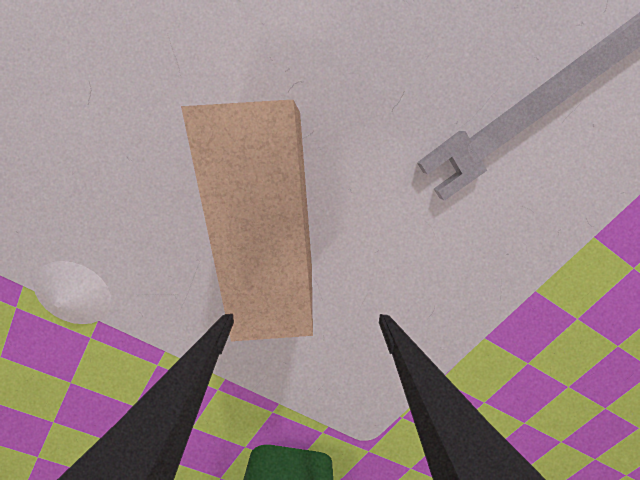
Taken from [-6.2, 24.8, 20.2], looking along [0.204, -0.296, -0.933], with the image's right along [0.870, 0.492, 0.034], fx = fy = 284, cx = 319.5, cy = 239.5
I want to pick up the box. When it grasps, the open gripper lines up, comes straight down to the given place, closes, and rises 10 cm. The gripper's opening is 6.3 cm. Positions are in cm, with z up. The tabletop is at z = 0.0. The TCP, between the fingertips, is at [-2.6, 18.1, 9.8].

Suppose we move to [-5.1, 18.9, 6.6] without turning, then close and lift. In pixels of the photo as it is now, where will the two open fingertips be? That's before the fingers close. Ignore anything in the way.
[211, 249] and [334, 250]

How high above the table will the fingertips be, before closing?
6.6 cm

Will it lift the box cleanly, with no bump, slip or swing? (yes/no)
yes

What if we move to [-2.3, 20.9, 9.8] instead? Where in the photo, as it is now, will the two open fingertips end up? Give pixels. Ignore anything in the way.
[269, 269] and [422, 270]

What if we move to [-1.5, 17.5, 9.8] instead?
[250, 338] and [390, 338]

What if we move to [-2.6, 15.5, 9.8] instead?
[211, 359] and [348, 358]

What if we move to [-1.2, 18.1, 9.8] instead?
[263, 330] and [405, 330]

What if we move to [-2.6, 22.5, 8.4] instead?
[282, 222] and [426, 225]

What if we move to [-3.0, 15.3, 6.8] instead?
[221, 319] and [334, 319]

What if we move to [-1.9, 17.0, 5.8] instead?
[255, 294] and [363, 294]
